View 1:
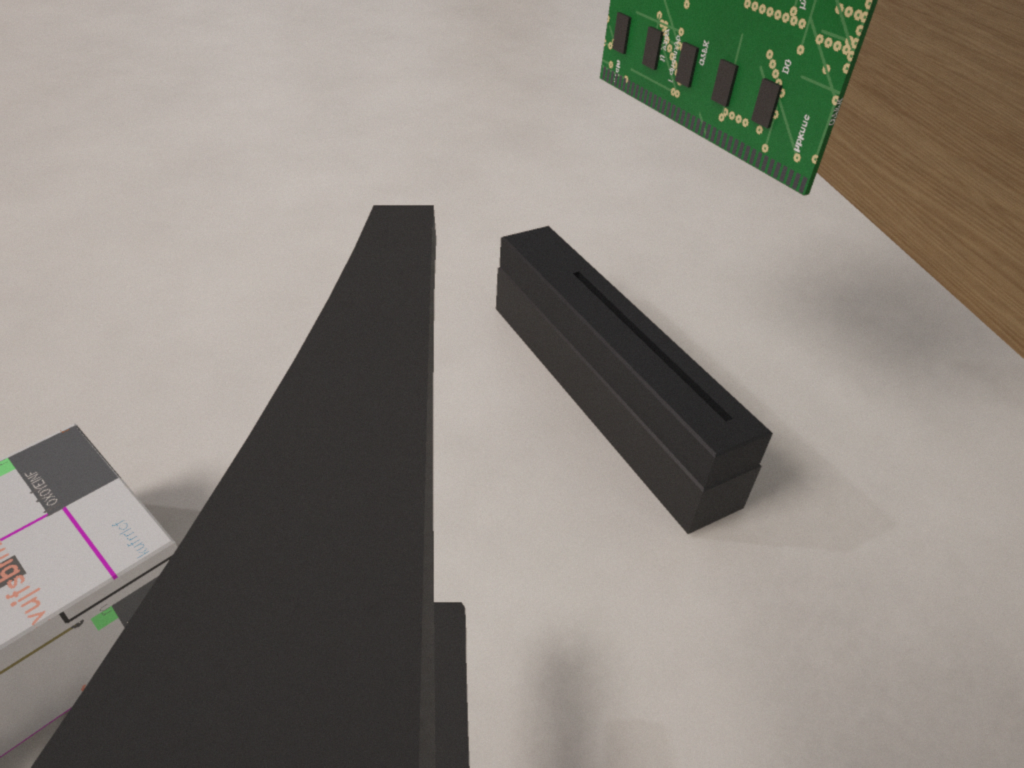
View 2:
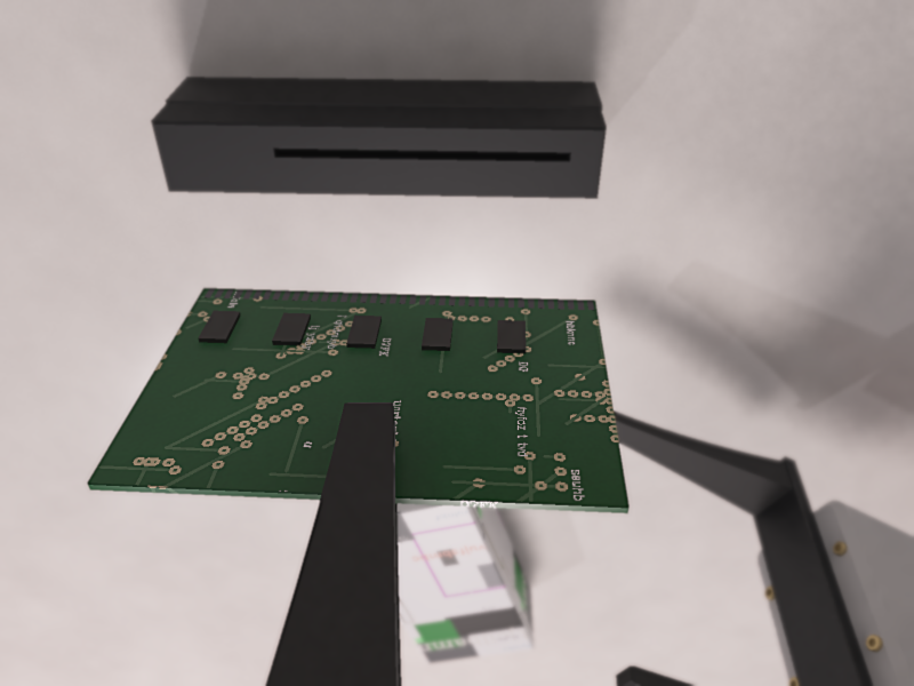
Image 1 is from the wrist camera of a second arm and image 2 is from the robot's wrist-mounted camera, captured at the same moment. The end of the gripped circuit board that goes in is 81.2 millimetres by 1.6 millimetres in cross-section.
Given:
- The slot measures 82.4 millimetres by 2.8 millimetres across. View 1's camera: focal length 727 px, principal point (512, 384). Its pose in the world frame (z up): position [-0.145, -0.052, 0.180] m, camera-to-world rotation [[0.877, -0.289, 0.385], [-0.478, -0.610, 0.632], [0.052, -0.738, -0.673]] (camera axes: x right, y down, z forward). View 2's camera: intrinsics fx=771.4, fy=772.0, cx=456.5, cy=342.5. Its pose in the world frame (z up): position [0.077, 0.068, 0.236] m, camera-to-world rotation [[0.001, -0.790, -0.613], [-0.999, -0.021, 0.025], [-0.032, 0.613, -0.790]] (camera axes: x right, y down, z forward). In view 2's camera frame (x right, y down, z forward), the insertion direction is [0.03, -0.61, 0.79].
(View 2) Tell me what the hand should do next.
It's lined up and straight, so slide it straight in.
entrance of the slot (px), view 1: (644, 338)
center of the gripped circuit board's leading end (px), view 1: (689, 128)
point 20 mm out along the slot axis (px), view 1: (655, 286)
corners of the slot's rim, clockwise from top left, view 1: (573, 274), (580, 272), (731, 416), (724, 419)
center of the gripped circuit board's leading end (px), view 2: (397, 296)
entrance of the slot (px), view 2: (421, 155)
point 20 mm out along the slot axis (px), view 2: (416, 187)
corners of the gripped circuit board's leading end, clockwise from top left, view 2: (212, 287), (586, 299), (585, 305), (213, 293)
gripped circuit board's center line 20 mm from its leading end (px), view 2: (385, 354)
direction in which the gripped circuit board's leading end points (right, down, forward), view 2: [0.06, -0.59, 0.80]
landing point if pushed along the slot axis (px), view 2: (420, 155)
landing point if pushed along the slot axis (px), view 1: (643, 337)
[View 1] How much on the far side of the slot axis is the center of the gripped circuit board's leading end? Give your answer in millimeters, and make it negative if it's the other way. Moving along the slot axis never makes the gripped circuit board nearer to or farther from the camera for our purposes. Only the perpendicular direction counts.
0.0
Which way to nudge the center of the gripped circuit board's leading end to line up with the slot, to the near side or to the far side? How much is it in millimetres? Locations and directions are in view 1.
0.0 mm
